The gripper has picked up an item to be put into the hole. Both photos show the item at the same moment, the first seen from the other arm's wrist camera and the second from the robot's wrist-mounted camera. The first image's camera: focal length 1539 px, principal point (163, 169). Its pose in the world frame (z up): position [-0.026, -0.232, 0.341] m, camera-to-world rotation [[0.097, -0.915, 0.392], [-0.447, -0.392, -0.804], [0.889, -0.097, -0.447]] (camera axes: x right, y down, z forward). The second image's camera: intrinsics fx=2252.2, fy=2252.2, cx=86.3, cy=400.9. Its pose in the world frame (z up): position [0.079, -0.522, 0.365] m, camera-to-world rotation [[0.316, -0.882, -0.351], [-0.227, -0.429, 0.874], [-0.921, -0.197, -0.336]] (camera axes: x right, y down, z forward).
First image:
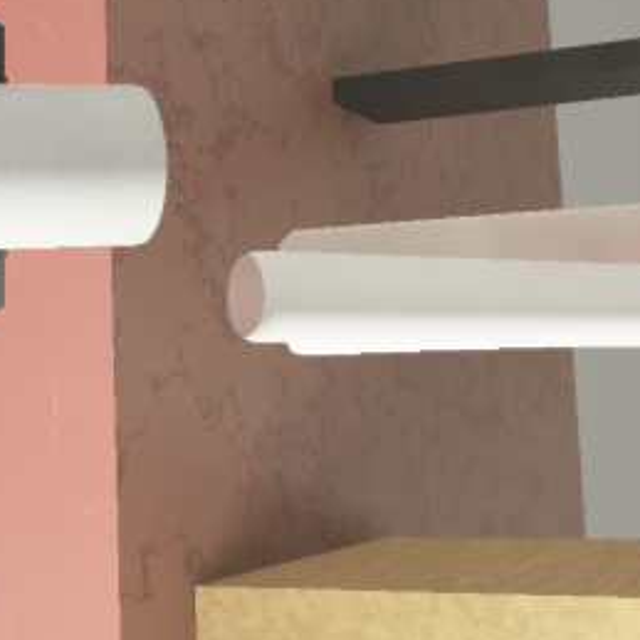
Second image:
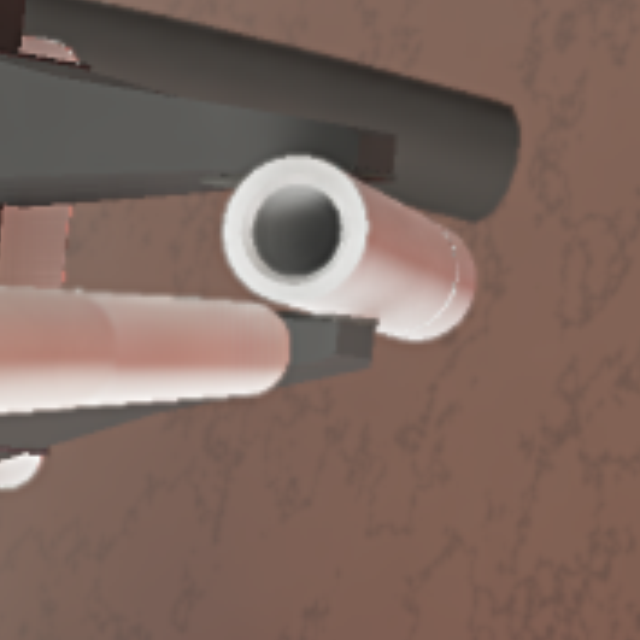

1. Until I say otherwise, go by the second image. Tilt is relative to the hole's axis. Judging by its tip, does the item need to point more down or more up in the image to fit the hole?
down
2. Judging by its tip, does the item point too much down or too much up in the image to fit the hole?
up
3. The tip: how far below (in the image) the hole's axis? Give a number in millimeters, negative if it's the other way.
11.4
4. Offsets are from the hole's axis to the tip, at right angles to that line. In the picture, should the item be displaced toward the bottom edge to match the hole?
No
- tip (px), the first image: (245, 295)
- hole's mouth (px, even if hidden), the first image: (135, 164)
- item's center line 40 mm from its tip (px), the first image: (610, 304)
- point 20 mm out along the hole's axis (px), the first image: (340, 163)
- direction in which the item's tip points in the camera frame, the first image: [-0.92, -0.05, -0.39]
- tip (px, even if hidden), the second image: (249, 347)
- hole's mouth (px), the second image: (294, 229)
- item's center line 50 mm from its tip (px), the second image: (36, 348)
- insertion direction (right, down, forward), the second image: [0.35, 0.04, 0.94]
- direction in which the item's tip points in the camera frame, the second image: [0.36, -0.02, 0.93]
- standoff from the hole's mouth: 10.4 mm
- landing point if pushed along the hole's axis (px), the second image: (281, 354)
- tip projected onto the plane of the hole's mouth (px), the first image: (136, 301)
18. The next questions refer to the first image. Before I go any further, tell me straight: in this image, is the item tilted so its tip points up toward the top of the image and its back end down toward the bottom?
Yes
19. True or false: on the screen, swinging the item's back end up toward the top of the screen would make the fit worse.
False
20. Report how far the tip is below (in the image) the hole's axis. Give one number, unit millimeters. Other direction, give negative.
11.7
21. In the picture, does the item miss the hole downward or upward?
It misses downward in the picture.
